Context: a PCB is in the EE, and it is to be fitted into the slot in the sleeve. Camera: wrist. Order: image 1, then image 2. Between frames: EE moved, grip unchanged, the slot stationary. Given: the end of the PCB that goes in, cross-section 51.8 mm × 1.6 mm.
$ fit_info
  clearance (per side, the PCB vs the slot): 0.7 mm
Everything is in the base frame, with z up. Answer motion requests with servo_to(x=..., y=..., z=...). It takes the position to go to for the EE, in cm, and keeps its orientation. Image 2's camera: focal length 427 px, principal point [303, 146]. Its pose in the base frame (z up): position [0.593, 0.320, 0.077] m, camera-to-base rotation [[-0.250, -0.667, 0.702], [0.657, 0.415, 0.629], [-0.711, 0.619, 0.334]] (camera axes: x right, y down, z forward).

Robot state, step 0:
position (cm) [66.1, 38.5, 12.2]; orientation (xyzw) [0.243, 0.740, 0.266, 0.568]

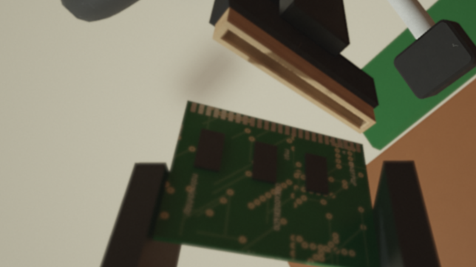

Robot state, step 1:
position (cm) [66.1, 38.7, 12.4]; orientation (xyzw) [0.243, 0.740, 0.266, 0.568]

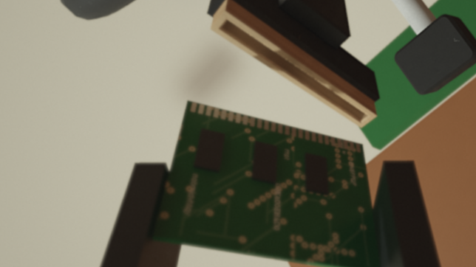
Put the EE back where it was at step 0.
servo_to(x=66.1, y=38.5, z=12.2)
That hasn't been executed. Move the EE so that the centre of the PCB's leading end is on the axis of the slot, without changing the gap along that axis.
servo_to(x=65.9, y=38.6, z=11.5)
